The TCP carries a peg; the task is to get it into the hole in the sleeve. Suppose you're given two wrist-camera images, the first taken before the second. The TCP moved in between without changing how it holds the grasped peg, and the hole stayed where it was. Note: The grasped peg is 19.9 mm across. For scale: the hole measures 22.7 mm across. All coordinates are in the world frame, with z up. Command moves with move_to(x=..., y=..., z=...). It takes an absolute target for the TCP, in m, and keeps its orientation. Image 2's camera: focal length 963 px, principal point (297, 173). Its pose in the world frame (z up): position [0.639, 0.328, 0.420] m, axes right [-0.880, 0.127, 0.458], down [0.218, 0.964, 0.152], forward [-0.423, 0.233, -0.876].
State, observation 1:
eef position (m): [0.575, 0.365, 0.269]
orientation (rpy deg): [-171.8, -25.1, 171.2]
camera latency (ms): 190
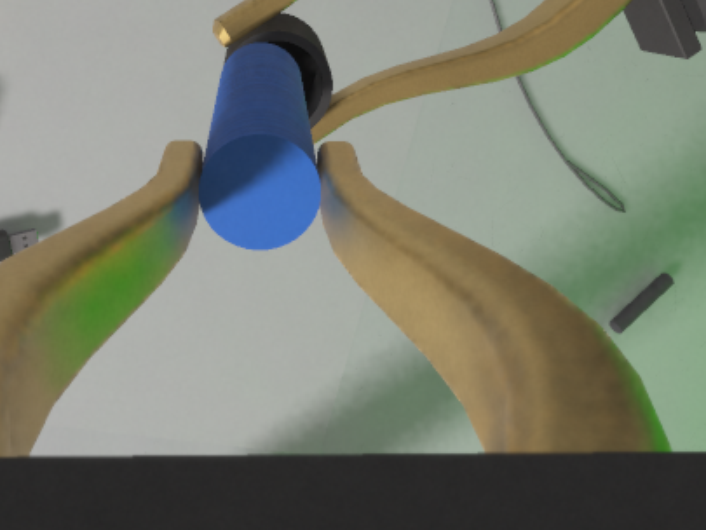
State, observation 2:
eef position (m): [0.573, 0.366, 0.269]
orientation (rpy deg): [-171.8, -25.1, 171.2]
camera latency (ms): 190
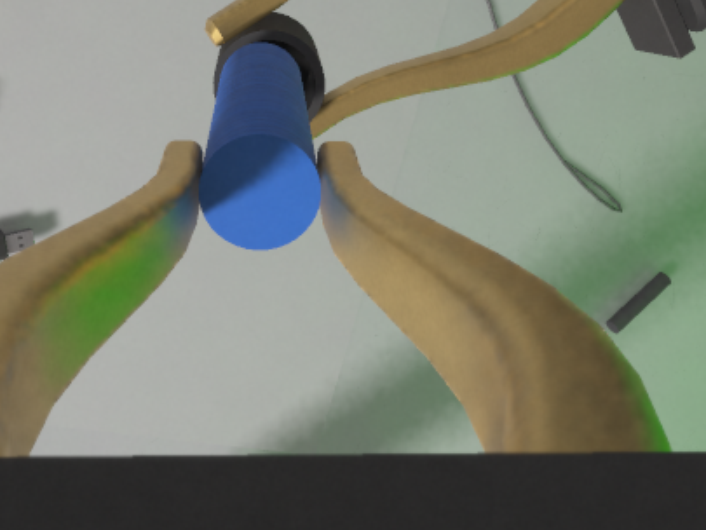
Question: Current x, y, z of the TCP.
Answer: [0.573, 0.366, 0.269]
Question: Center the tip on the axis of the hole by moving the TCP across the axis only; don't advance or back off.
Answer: move_to(x=0.571, y=0.367, z=0.270)
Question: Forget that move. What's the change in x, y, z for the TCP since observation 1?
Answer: [-0.002, 0.001, 0.000]
